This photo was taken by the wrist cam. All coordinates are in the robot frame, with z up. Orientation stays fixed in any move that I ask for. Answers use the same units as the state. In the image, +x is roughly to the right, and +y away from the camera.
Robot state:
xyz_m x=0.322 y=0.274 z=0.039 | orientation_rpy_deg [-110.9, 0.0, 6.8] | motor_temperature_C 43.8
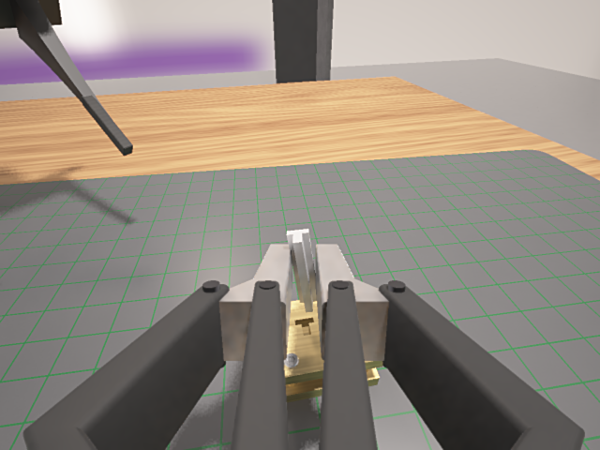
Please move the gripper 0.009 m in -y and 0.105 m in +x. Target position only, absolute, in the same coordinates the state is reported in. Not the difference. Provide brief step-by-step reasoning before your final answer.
Now at x=0.322 y=0.274 z=0.039
Move by x=0.105 y=-0.009 z=0.000
x: 0.322 + 0.105 = 0.427
y: 0.274 - 0.009 = 0.265
z: 0.039 + 0.000 = 0.039
So: x=0.427 y=0.265 z=0.039

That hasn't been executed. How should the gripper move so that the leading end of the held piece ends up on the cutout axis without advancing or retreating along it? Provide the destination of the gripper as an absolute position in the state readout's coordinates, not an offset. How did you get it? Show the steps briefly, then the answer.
Now at x=0.322 y=0.274 z=0.039
Move by x=-0.001 y=-0.003 z=0.000
x: 0.322 - 0.001 = 0.321
y: 0.274 - 0.003 = 0.271
z: 0.039 + 0.000 = 0.039
So: x=0.321 y=0.271 z=0.039
